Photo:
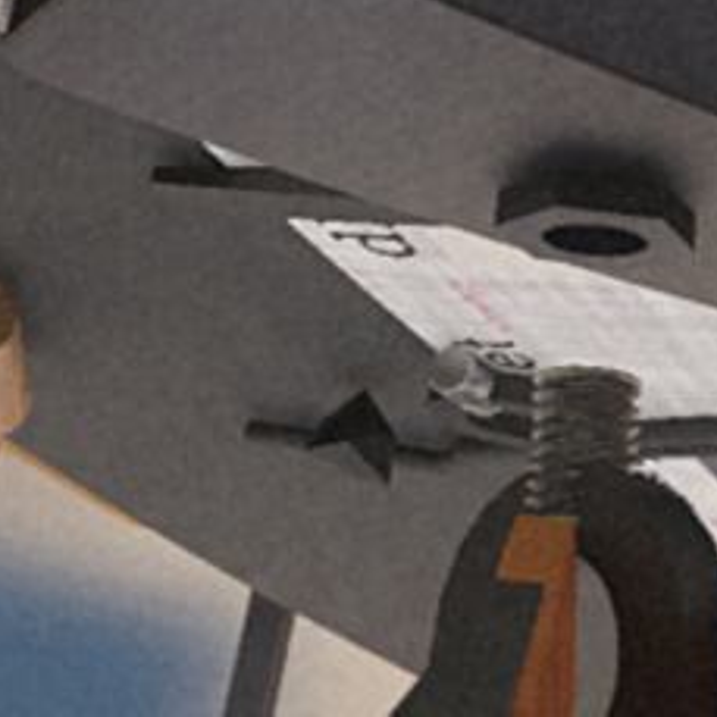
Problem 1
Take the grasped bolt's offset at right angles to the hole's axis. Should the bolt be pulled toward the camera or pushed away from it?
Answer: pushed
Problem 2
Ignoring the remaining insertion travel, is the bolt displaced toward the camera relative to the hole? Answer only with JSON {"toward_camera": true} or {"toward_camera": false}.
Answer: {"toward_camera": true}
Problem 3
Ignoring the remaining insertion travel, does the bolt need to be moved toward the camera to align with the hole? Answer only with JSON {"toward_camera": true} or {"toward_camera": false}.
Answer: {"toward_camera": false}
